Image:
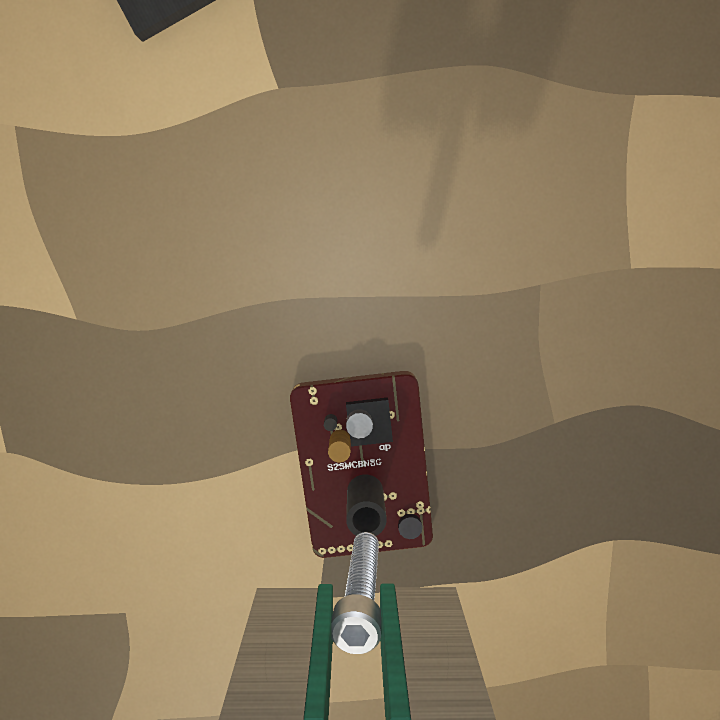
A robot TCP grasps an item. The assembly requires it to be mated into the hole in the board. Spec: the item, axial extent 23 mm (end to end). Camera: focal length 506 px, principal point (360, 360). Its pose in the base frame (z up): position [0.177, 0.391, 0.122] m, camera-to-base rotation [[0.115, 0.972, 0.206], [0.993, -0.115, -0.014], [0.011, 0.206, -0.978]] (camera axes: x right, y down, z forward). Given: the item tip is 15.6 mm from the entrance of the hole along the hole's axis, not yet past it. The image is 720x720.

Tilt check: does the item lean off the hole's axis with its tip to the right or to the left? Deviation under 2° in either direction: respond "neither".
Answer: Right
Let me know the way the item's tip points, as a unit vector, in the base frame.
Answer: [-0.05, 0.10, -0.99]
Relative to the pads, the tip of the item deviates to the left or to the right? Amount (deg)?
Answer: Right, 6°
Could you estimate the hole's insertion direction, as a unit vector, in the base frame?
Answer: [0.00, 0.00, -1.00]
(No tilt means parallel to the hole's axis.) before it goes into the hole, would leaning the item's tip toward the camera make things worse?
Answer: yes
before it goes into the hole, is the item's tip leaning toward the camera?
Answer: yes
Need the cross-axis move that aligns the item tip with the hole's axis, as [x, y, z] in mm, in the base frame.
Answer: [4.1, -0.1, 0.0]
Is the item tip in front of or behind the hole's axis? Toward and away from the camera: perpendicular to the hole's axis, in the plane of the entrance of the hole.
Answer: In front
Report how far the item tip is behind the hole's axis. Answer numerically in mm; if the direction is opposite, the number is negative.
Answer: -4
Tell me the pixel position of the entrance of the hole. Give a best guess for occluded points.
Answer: (366, 520)
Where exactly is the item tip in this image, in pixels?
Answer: (366, 542)
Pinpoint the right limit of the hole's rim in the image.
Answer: (380, 519)
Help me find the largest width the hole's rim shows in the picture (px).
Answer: 28 px
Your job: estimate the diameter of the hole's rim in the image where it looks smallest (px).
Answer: 25 px
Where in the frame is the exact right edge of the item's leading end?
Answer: (378, 542)
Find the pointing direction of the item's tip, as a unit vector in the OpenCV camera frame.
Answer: [0.09, -0.26, 0.96]
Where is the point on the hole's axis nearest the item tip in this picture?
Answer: (368, 561)
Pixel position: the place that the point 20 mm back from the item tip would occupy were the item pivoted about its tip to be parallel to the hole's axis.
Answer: (369, 615)
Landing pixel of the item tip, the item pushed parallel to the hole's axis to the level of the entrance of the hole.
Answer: (364, 503)
